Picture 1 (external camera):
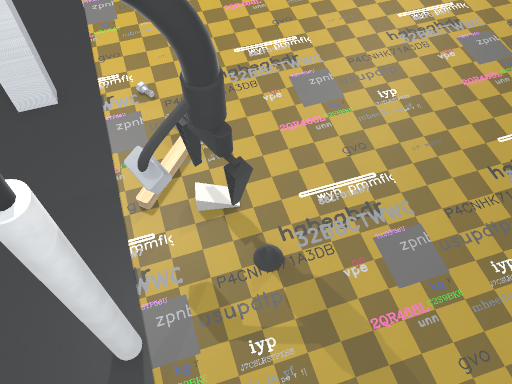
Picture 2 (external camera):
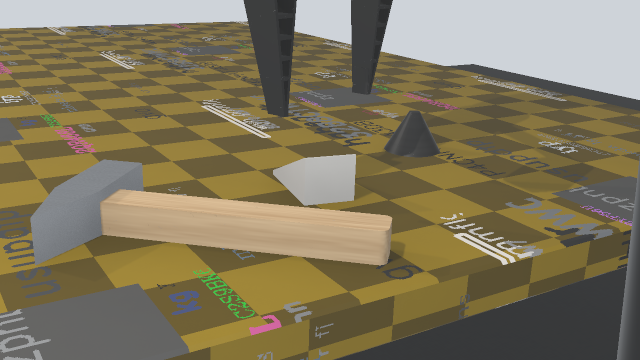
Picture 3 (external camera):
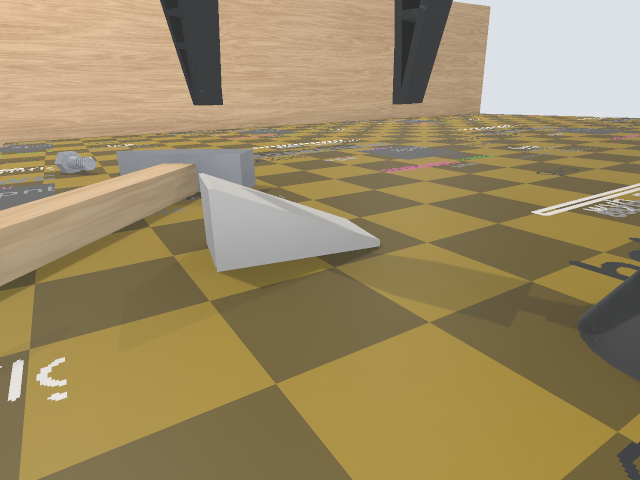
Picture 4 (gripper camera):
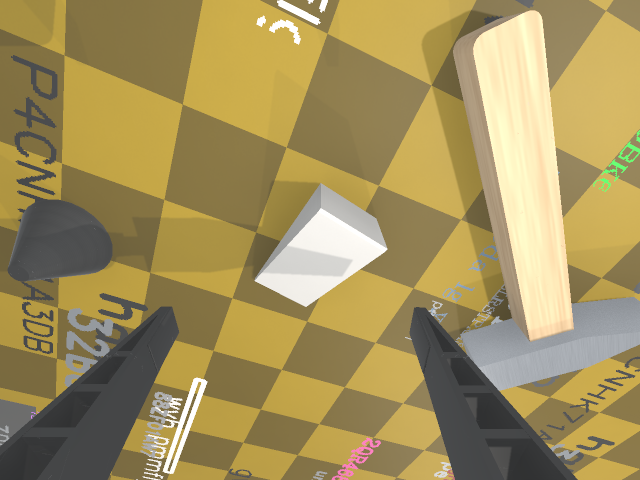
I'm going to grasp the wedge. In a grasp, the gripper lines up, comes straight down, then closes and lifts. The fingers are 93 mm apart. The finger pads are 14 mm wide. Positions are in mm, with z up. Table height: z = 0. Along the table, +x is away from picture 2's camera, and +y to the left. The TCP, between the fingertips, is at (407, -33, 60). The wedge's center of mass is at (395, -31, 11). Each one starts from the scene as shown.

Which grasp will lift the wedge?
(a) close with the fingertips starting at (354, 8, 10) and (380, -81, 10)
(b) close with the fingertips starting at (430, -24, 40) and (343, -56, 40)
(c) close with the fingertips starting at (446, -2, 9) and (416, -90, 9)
(a)

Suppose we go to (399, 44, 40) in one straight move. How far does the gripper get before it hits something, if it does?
All the way

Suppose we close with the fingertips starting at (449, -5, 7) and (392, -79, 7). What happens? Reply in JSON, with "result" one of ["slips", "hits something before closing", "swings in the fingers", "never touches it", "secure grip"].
{"result": "slips"}
